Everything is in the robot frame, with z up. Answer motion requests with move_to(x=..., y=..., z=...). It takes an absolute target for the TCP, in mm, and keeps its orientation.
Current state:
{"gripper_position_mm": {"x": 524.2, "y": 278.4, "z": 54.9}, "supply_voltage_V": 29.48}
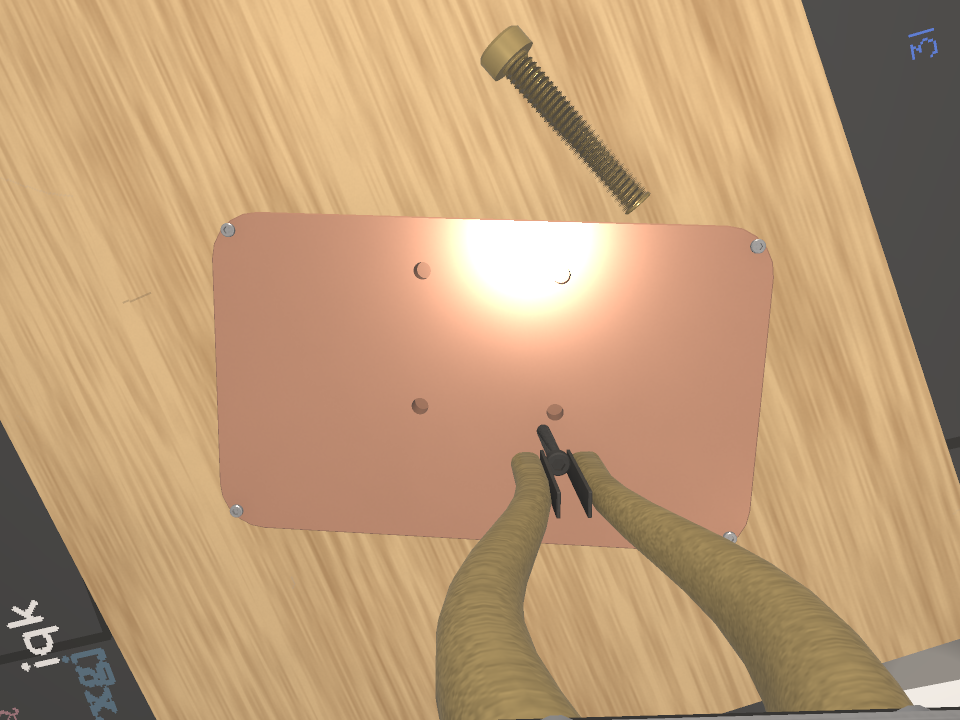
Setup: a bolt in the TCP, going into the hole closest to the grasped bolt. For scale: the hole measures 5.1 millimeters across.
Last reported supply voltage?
29.48 V

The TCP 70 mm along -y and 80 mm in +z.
move_to(x=524.2, y=208.4, z=134.9)
